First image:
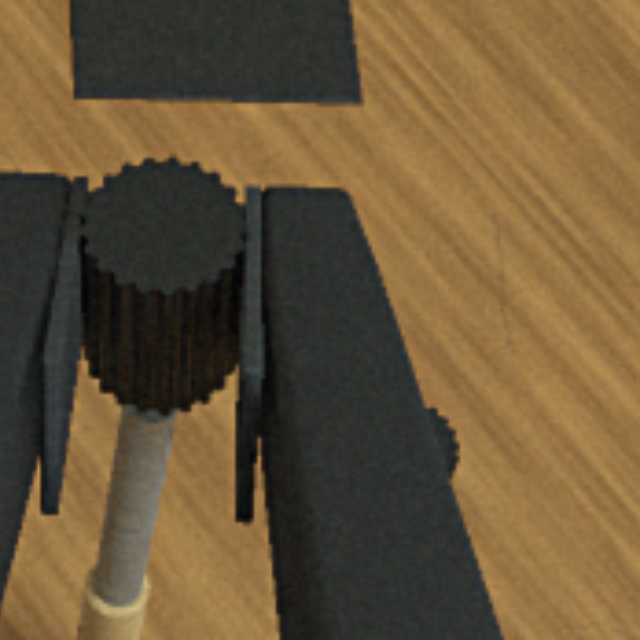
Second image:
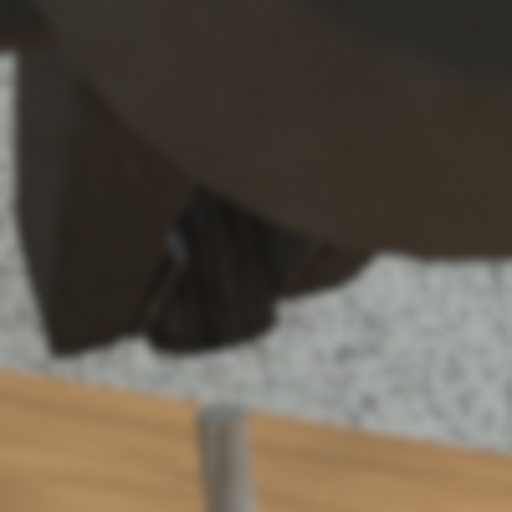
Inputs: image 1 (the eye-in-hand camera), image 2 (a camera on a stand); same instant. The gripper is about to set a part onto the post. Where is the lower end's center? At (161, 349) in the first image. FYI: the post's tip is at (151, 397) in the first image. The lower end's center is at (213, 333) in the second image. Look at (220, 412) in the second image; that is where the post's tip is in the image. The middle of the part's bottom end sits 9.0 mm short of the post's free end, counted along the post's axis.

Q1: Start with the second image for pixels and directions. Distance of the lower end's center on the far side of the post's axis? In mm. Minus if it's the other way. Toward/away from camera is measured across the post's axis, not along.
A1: 0
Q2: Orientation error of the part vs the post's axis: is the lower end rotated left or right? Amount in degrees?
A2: Right, 5°
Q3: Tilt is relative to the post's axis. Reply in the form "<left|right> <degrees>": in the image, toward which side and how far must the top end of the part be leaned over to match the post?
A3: right 5
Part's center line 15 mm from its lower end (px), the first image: (163, 257)
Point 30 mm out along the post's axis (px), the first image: (183, 222)
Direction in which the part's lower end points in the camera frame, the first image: [-0.07, 0.53, 0.84]
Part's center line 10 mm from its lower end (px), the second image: (196, 244)
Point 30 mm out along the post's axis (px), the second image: (194, 142)
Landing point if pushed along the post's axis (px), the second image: (220, 412)
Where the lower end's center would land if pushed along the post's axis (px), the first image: (152, 396)
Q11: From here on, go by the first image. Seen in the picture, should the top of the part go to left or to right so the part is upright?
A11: right
